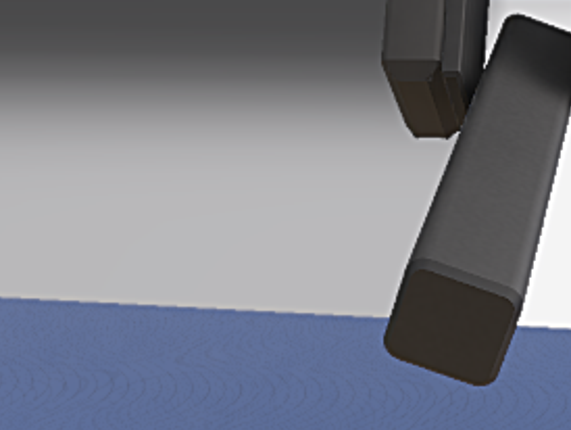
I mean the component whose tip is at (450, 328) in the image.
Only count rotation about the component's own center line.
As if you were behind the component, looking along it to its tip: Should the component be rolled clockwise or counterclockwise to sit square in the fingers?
Clockwise
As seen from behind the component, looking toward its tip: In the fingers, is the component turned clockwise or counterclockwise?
Counterclockwise
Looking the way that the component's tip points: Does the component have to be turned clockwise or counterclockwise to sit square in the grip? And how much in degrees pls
Clockwise, 19°
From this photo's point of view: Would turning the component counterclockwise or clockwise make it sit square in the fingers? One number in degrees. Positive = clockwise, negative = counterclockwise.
-19
